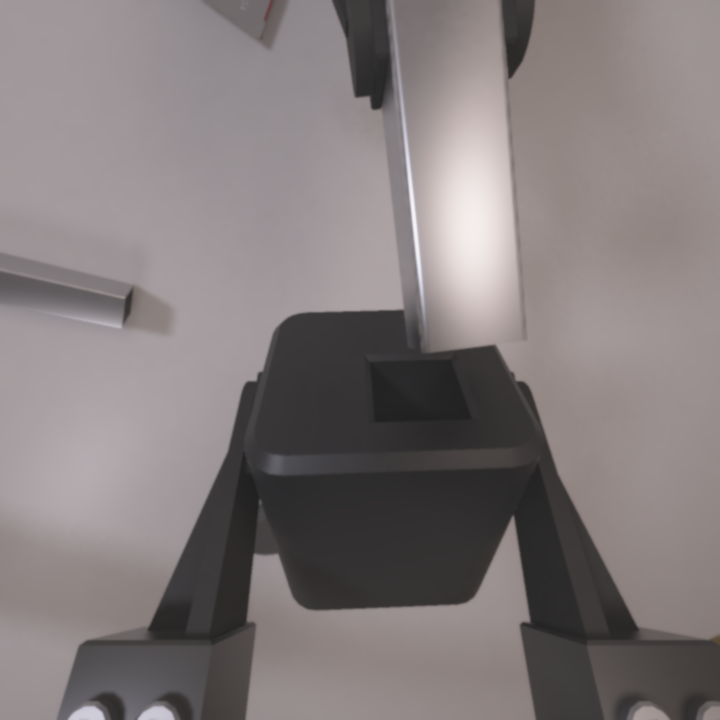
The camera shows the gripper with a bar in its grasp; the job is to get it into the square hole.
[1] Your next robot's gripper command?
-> Swing the bar's rear end 14 degrees to the right and 30 degrees nearer to the camera, pivoting on its leading end. Move the bar 6.1 mm to the left and 1.7 mm nearer to the camera. Then push it straight in.
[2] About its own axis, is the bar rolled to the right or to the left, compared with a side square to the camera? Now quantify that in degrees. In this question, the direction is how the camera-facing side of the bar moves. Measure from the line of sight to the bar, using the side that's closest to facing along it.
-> right, 16 degrees
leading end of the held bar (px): (460, 343)
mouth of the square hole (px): (416, 383)
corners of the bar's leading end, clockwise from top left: (407, 346), (490, 336), (530, 339), (422, 353)
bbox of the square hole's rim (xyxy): [369, 355, 473, 417]
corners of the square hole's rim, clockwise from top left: (369, 357), (451, 355), (473, 414), (374, 417)
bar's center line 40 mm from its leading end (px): (435, 71)
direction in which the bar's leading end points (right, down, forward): [0.12, 0.99, 0.12]
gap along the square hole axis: 8.2 mm
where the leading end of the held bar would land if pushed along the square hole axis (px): (453, 382)
